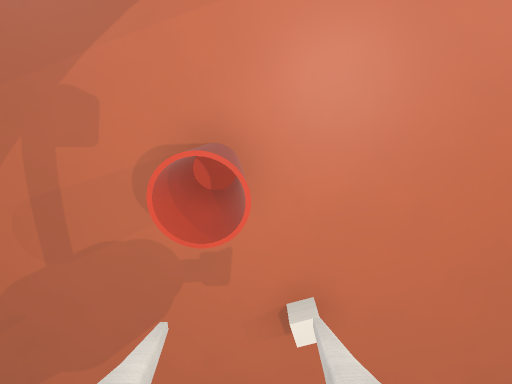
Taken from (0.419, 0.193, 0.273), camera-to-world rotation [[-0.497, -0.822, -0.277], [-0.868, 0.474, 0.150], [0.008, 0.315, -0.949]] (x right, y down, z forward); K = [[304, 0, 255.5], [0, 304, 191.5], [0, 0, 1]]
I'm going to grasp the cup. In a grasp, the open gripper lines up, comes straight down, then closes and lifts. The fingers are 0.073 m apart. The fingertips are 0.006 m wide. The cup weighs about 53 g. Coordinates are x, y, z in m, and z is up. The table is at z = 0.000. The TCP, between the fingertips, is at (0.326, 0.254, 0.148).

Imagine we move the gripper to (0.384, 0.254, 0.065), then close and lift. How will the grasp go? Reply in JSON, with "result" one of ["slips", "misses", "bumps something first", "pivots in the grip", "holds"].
{"result": "holds"}

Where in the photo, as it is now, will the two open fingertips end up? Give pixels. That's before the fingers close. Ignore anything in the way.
(151, 182) and (254, 179)

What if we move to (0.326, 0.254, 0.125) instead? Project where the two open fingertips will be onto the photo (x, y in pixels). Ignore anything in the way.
(178, 296) and (305, 293)

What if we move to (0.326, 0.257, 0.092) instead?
(186, 266) and (293, 263)

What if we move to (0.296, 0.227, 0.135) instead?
(244, 325) and (375, 322)

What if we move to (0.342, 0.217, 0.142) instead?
(214, 261) and (363, 257)
